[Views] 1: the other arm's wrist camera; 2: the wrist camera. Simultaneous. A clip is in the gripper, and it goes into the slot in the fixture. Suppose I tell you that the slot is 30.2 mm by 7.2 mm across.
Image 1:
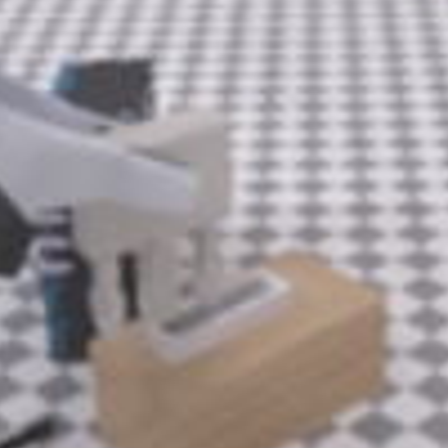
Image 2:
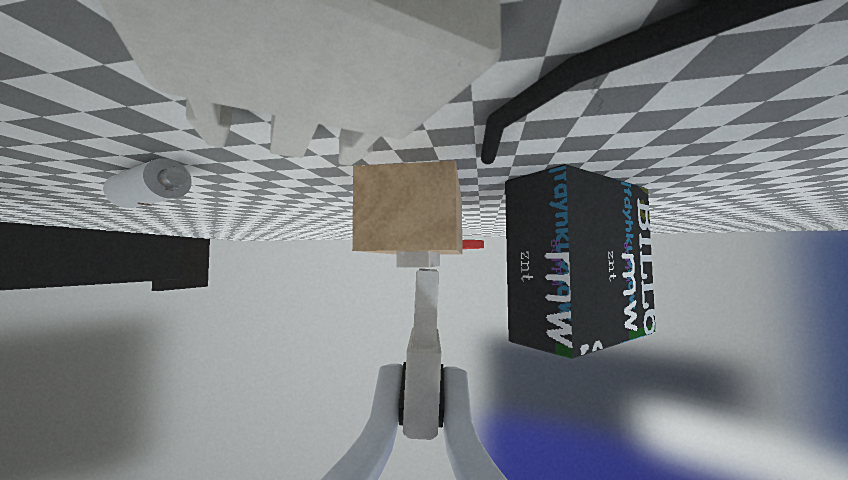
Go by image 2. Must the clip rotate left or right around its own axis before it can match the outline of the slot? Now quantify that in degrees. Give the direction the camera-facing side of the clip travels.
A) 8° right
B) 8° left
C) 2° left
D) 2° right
B
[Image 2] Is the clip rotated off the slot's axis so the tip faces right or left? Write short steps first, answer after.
Tip at (427, 269)
30 mm back along its center line: (423, 364)
If it were straight, that would be at (428, 364)
The difference has a component of 4.8 px left
At about 3.15 px/mm, that's 4.8 / 3.15 = 1.5 mm
Its back end leans asin(1.5 / 30) = 3° that way, so its tip points right
So: Right
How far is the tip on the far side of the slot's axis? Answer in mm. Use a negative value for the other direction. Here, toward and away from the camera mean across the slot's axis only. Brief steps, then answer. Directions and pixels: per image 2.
Image 2: tip at (427, 269), slot at (421, 266)
Image 1: tip at (159, 315), slot at (218, 304)
Let g be the gap along the axis, d the offset away from image 2's camera, and s the offset to the right in image 2
s ≈ 2.3 mm
In image 2 it looks 1.0 mm out along the axis: 1.0 g - 0.02 d = 1.0
In image 1 it looks -12.6 mm across the axis (right is positive): 0.88 d - 0.48 s = -12.6
Solving: g = 0.7 mm, d = -13.1 mm
So: -13.1
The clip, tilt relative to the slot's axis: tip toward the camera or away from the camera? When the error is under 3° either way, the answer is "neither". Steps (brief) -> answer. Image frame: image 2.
Tip at (427, 269)
30 mm back along its center line: (423, 364)
If it were straight, that would be at (428, 364)
The difference has a component of 0.0 px toward the camera
At about 1.04 px/mm, that's 0.0 / 1.04 = 0.0 mm
Its back end leans asin(0.0 / 30) = 0° that way
So: neither
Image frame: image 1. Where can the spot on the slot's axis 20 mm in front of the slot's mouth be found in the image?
(214, 223)
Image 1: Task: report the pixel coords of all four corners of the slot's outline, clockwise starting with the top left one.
(152, 324), (260, 274), (281, 286), (173, 338)
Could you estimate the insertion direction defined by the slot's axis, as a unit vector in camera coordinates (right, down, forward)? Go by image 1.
[0.04, 0.86, 0.50]
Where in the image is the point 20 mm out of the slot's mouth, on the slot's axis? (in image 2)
(421, 321)
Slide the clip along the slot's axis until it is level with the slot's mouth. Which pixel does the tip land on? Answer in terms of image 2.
(427, 267)
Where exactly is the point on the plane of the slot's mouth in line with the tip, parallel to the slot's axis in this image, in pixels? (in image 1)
(160, 318)
